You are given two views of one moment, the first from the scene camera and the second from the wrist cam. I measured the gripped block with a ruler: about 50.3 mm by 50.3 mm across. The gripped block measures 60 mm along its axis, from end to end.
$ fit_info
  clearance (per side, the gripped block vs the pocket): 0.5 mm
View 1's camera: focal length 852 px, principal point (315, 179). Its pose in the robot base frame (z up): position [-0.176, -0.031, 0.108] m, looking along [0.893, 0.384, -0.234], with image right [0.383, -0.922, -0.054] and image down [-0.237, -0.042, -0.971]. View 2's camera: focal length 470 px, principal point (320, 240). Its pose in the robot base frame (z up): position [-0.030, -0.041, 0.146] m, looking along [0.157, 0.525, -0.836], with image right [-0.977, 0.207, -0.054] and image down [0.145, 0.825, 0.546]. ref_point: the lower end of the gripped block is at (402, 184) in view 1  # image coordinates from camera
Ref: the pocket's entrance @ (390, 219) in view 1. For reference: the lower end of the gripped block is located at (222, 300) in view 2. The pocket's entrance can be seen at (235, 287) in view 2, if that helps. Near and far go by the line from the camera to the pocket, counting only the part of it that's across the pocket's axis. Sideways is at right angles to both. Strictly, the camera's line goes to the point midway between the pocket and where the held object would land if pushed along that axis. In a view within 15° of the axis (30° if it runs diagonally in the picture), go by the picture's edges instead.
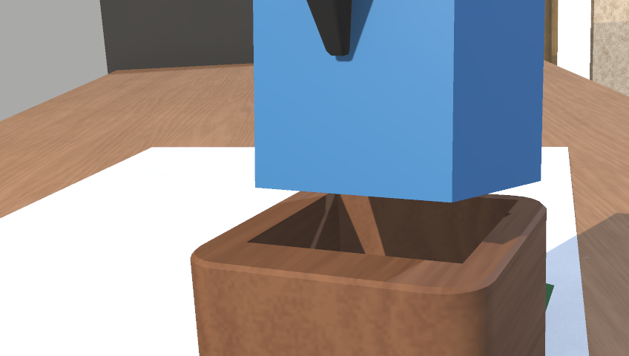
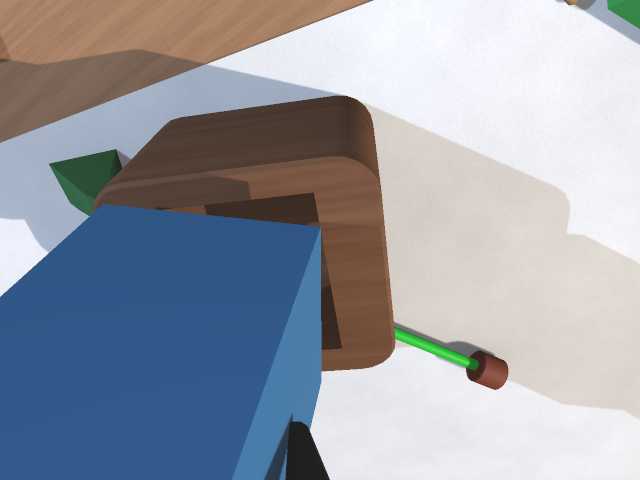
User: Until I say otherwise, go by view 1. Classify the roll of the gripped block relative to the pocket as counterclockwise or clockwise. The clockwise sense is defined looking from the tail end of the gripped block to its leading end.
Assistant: Clockwise

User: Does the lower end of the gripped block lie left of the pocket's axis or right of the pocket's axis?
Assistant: Right

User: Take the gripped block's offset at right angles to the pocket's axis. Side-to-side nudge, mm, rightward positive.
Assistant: -3.3 mm
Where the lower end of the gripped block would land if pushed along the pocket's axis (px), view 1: (403, 220)

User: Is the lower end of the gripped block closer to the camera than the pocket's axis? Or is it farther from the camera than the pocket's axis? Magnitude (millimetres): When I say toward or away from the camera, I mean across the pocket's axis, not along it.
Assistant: 0.6 mm closer
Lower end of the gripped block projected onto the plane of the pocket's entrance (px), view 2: (229, 278)

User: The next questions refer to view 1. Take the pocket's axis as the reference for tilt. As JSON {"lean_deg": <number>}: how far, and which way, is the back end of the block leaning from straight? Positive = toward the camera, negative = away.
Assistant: {"lean_deg": -8}
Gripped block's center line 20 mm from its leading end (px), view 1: (402, 100)
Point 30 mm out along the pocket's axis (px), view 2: (206, 375)
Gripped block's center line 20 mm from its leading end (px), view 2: (188, 362)
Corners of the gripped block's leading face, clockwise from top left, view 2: (103, 204), (320, 226), (321, 381), (150, 354)
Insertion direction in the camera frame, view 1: [0.05, 0.97, 0.23]
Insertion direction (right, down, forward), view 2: [0.05, -0.55, 0.84]
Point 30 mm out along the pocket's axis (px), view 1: (385, 97)
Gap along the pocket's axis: 9.0 mm
